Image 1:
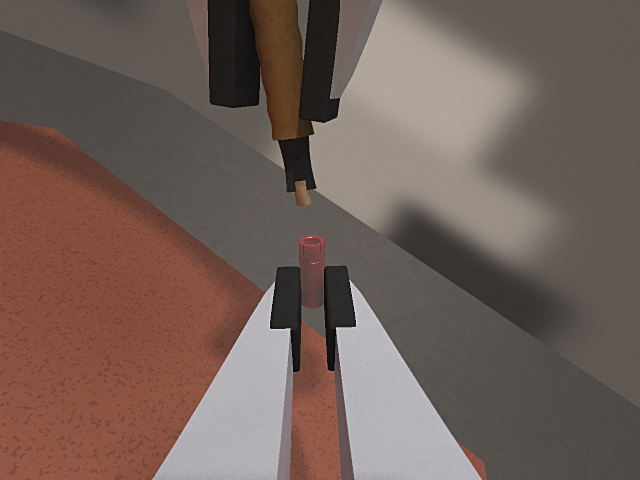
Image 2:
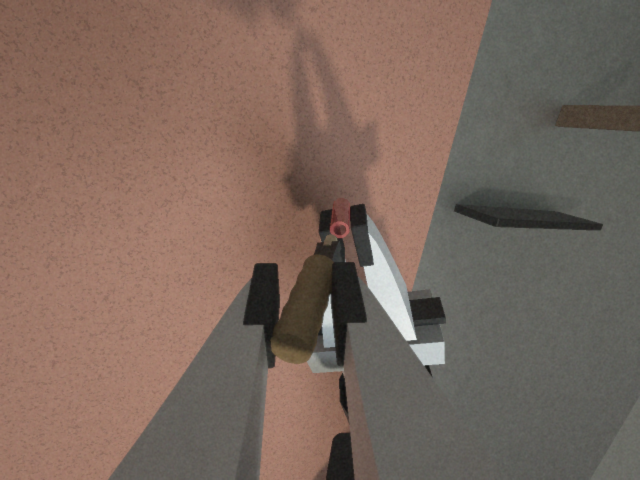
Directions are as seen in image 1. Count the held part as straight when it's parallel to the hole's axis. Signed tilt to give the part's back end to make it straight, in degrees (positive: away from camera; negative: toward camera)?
-3°
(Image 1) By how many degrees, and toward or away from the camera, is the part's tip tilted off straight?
3 degrees, toward the camera.
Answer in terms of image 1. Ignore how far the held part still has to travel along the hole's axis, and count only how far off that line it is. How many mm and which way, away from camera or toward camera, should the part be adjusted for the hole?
3.0 mm toward the camera.
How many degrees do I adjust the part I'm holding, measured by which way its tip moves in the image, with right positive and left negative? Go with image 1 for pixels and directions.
-7°
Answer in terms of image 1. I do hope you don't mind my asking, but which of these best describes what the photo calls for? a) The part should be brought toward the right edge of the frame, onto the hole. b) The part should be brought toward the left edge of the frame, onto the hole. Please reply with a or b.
a
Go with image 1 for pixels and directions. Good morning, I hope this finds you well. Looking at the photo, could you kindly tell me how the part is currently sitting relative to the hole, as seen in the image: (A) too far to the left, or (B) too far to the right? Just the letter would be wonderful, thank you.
A
